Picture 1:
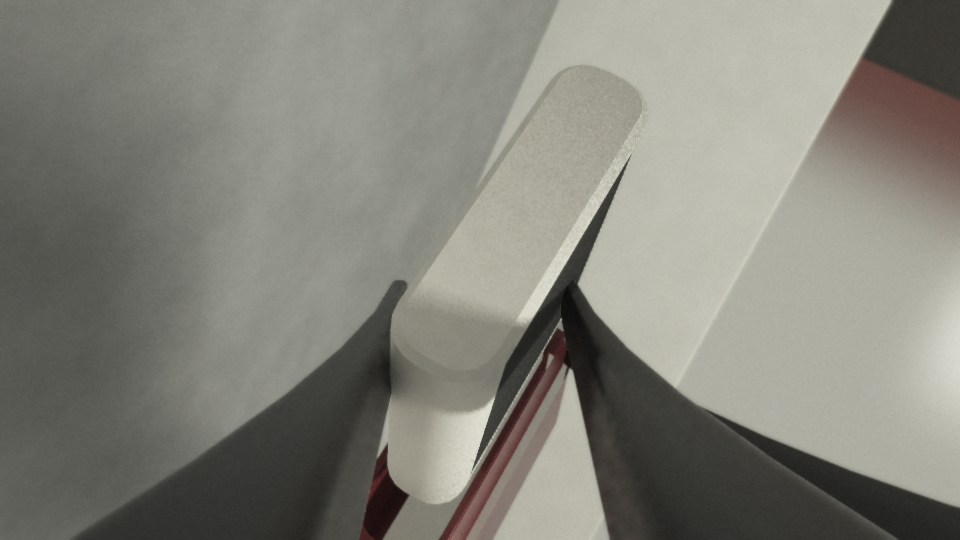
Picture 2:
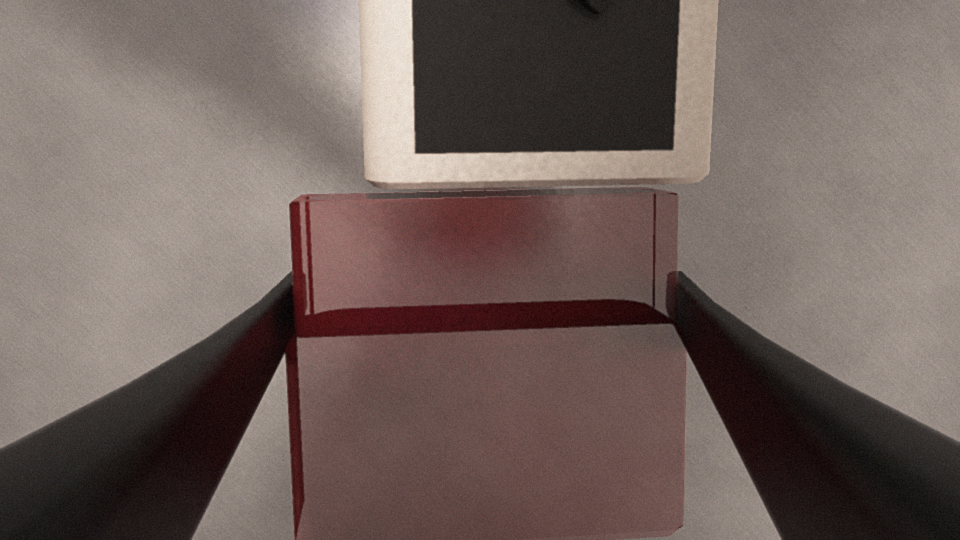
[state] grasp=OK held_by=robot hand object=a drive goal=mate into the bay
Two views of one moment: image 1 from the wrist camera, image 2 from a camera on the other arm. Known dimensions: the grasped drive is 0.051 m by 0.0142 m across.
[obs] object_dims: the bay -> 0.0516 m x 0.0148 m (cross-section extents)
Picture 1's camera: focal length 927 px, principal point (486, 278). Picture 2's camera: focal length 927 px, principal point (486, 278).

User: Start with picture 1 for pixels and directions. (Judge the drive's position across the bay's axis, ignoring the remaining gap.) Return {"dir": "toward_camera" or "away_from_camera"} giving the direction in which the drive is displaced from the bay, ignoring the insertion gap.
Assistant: {"dir": "away_from_camera"}

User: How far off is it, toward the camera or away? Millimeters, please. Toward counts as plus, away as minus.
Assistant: -7 mm

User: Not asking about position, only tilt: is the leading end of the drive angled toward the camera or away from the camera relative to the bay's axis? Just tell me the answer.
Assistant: away

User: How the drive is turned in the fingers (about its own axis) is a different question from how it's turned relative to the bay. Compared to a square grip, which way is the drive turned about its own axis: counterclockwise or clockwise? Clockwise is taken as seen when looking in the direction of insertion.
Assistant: clockwise

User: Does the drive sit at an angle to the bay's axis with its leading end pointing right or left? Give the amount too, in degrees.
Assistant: left, 5 degrees

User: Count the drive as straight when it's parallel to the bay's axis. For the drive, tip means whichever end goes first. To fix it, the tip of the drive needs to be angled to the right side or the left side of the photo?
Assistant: It needs to be angled to the right side.

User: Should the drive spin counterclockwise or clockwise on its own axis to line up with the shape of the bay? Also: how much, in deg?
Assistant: 0 degrees

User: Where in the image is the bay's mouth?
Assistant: (461, 417)

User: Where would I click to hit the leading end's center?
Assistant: (484, 375)

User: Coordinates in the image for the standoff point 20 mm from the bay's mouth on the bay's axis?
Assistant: (460, 371)

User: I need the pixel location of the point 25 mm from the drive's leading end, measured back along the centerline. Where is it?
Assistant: (499, 317)

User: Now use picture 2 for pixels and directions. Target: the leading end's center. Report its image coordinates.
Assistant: (537, 180)

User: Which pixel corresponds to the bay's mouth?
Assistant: (482, 193)

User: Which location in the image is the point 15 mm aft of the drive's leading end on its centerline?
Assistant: (538, 77)

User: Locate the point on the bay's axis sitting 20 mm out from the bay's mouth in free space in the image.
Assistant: (479, 55)

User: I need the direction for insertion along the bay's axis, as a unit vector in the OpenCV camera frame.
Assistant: [0.02, 0.99, 0.15]

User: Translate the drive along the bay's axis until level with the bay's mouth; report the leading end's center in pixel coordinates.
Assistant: (537, 192)

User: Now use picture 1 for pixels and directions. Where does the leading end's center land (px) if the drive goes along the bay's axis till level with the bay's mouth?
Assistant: (483, 379)
